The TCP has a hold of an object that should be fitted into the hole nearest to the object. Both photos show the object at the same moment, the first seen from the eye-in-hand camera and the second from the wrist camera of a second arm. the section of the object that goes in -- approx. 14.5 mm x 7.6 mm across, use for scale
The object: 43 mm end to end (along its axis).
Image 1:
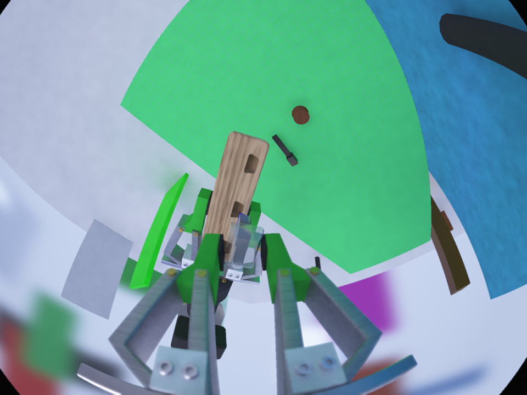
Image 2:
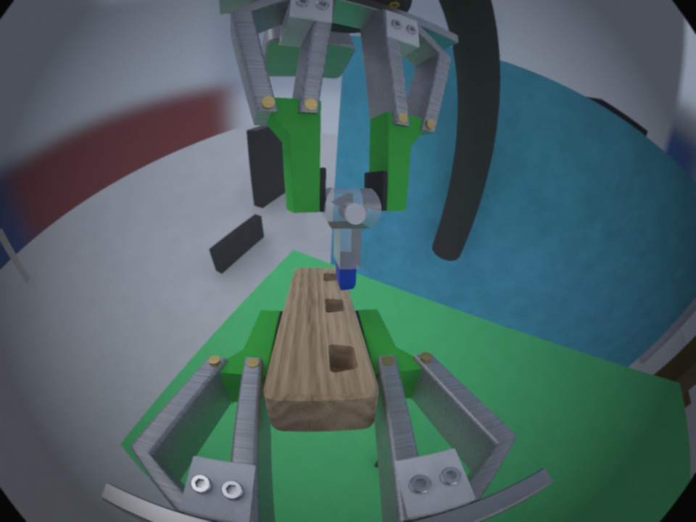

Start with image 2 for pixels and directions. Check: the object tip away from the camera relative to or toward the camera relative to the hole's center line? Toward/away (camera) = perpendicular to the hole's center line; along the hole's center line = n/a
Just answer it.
toward
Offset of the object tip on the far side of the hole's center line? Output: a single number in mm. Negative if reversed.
-1.8
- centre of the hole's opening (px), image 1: [237, 210]
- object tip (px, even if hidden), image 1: [242, 219]
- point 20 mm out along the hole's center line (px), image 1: [237, 221]
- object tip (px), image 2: [345, 285]
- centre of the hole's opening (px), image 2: [334, 305]
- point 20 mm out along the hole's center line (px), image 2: [334, 264]
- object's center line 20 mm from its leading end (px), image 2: [346, 241]
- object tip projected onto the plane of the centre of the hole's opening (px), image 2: [345, 306]
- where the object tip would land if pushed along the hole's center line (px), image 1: [242, 213]
